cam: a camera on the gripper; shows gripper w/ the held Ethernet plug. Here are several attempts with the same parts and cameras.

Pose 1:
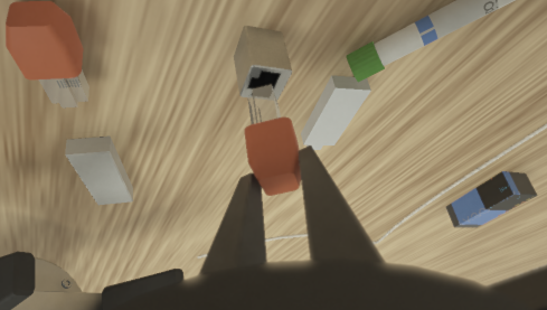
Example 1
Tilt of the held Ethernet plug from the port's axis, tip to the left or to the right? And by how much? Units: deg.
2 deg right

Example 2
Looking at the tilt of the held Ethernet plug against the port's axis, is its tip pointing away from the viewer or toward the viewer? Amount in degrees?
0 deg

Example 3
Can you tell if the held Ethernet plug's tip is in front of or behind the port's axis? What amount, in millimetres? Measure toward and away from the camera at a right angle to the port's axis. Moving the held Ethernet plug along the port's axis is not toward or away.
2 mm behind

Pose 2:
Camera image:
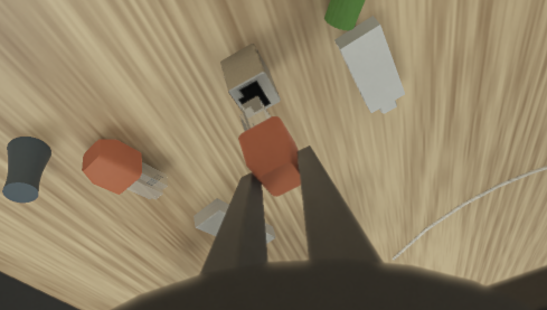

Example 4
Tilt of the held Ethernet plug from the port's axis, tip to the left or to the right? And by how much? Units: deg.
2 deg left

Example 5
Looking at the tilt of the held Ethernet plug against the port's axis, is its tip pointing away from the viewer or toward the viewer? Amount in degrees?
1 deg away

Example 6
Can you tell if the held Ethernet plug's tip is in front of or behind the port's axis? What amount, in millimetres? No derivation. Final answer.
2 mm behind

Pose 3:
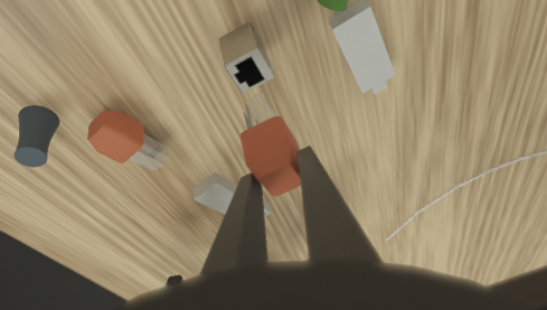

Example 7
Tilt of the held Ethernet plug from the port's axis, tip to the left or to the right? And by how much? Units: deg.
0 deg

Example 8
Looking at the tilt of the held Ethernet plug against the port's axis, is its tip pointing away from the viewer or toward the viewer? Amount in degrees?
0 deg

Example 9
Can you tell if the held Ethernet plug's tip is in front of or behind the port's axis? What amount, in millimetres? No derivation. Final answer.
0 mm

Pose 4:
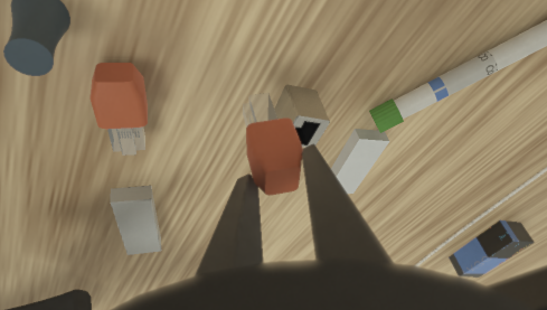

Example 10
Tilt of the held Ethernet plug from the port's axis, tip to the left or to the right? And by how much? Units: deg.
2 deg left

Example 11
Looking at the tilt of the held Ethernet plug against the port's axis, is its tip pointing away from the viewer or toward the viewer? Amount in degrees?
1 deg toward

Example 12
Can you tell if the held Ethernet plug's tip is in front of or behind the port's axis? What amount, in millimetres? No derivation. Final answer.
20 mm in front

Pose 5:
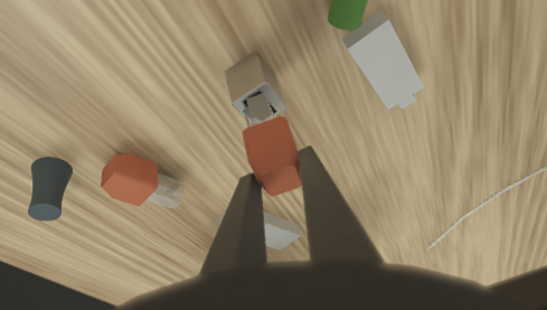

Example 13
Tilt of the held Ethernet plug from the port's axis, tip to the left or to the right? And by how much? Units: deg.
0 deg

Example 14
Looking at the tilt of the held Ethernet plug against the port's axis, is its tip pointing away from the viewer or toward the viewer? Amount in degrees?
0 deg

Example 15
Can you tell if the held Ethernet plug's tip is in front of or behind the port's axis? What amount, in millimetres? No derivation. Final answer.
0 mm

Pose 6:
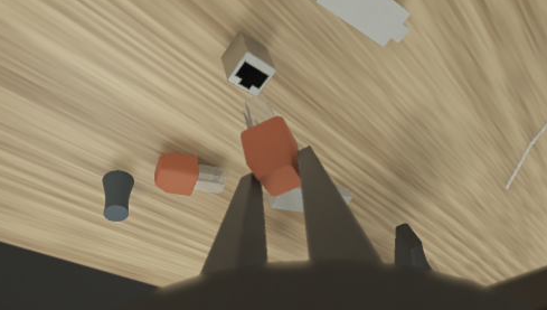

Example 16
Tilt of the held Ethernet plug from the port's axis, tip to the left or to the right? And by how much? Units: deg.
3 deg right

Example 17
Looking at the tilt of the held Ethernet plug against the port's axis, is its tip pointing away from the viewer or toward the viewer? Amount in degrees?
6 deg toward

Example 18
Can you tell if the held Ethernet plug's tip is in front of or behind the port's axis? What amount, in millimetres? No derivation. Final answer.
2 mm in front

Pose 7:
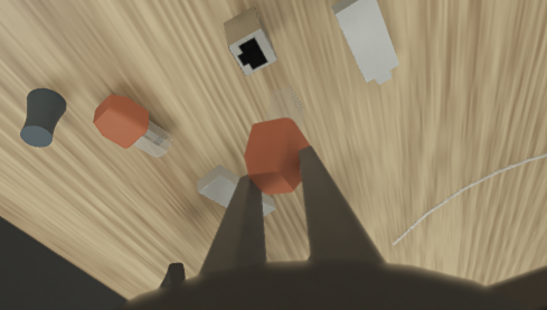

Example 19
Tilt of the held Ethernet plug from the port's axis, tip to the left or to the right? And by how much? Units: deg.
23 deg right

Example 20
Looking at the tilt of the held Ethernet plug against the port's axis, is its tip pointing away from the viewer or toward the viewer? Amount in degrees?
6 deg toward

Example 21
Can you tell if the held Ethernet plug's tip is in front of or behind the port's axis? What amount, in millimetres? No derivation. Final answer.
3 mm behind

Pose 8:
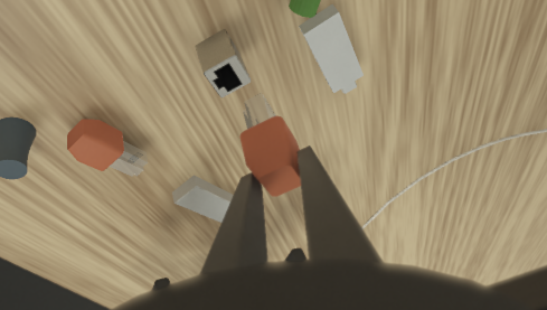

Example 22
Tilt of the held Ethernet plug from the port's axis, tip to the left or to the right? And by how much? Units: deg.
5 deg right

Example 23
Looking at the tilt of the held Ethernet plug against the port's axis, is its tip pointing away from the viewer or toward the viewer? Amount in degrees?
2 deg away

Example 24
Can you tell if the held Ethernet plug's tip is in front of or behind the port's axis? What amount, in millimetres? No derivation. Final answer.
4 mm in front
